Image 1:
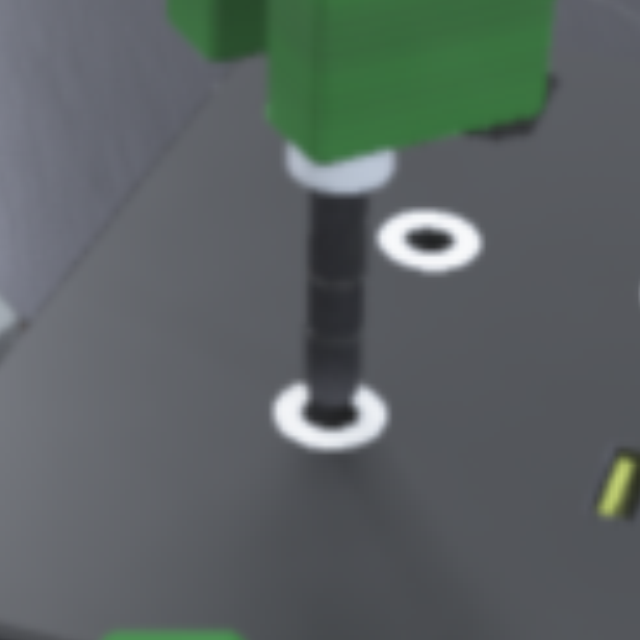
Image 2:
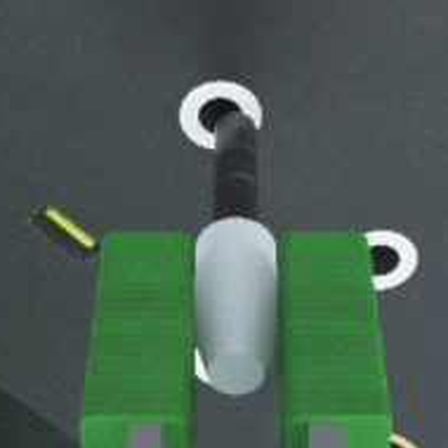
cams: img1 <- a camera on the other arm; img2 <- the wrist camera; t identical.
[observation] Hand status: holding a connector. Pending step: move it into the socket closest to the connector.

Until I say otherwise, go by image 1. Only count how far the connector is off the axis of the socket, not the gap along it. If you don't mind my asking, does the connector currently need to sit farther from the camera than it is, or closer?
closer
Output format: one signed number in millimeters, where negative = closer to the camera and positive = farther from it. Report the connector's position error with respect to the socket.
3
